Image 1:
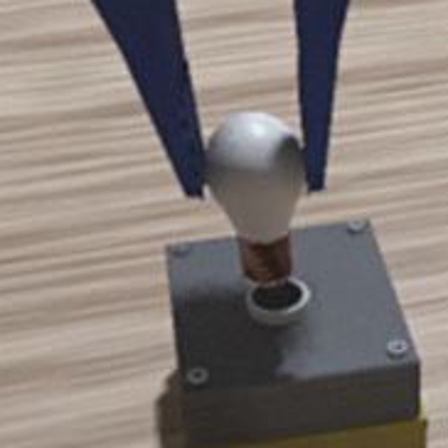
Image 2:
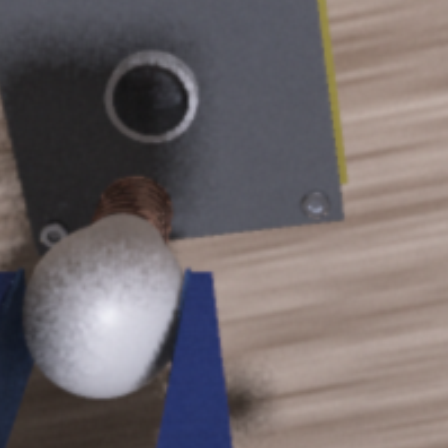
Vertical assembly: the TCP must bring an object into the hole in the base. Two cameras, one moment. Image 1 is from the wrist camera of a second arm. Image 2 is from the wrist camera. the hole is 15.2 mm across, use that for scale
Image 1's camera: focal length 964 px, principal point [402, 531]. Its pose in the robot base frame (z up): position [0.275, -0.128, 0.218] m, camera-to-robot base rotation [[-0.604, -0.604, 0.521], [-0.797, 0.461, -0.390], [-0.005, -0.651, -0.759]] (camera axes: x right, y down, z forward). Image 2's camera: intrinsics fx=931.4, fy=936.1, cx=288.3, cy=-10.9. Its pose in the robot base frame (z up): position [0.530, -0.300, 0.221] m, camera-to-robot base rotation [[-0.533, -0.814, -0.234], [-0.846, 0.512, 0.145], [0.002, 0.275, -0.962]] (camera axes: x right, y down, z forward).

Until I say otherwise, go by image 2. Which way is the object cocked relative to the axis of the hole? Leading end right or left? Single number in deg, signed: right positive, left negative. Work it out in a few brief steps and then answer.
Leading end at [136, 208]
30 mm back along its center line: [107, 309]
If it were straight, that would be at [105, 306]
The difference has a component of 2.0 px right
At about 6.59 px/mm, that's 2.0 / 6.59 = 0.3 mm
Its rear end leans asin(0.3 / 30) = 1° that way, so its leading end points left
So: -1
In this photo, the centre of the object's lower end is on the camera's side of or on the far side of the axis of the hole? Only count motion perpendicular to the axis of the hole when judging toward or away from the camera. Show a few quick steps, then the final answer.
Image 2: leading end at [136, 208], hole at [150, 100]
Image 1: leading end at [268, 271], hole at [277, 295]
Let g be the gap along the axis, d the offset away from image 2's camera, and s the offset to the right in image 2
s ≈ 3.8 mm
In image 2 it looks 19.1 mm out along the axis: 0.41 g + 0.91 d - 0.02 s = 19.1
In image 1 it looks 6.2 mm out along the axis: 0.82 g - 0.53 d - 0.23 s = 6.2
Solving: g = 17.2 mm, d = 13.3 mm
So: Far side
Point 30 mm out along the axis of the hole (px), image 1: [265, 200]
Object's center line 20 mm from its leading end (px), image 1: [259, 204]
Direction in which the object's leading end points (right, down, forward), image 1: [0.00, 0.64, 0.77]
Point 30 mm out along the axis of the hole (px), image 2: [125, 171]
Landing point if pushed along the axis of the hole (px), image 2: [149, 164]
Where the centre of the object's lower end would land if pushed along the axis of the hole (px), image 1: [275, 324]
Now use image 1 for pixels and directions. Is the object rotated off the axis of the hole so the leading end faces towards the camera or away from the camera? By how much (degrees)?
1° away
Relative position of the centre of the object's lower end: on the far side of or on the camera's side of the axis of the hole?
Camera's side
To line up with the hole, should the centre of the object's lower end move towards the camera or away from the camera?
Away
